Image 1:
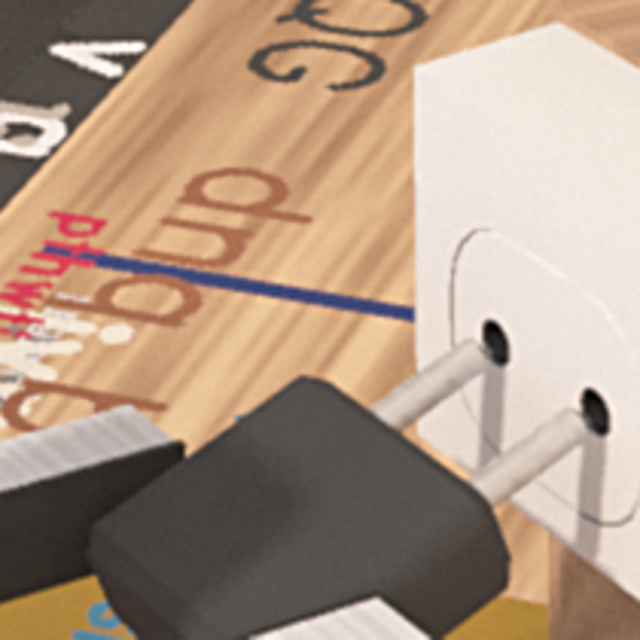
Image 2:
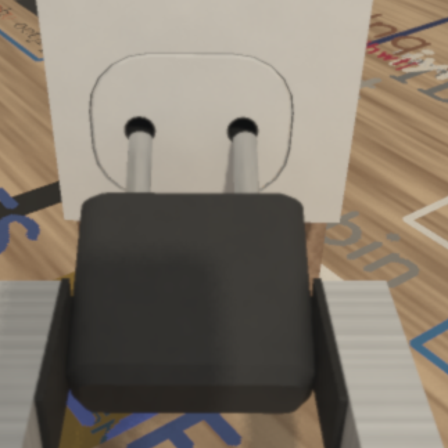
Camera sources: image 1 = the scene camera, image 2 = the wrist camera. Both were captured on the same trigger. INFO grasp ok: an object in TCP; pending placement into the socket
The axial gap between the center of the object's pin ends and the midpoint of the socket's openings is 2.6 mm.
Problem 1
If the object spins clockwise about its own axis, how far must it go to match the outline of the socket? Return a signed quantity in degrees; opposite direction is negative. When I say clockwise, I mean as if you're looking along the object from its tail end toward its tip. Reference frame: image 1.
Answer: 0
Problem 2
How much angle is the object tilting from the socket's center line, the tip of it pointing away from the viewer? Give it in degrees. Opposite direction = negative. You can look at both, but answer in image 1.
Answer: -11
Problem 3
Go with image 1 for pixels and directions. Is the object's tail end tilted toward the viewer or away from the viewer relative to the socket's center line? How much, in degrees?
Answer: Away, 11°
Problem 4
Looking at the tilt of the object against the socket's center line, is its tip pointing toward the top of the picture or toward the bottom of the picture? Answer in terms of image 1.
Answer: Up
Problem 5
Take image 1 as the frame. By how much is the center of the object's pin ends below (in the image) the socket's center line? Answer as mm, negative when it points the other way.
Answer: 0.2
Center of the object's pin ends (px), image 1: [528, 385]
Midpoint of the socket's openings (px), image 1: [545, 377]
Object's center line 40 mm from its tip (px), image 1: [256, 588]
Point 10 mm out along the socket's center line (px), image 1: [474, 402]
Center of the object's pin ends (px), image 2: [192, 138]
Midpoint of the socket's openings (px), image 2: [191, 131]
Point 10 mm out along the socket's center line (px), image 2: [190, 158]
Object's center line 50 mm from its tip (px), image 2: [191, 390]
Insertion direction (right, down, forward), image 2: [0.01, -0.65, 0.76]
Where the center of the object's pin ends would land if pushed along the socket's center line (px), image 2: [193, 131]
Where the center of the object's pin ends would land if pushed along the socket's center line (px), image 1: [546, 378]
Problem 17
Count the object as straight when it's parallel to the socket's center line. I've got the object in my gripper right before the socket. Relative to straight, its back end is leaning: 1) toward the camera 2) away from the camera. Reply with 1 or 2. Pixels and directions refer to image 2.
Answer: 2
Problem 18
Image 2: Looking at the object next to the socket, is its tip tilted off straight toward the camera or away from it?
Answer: Its tip is tilted off toward the camera.
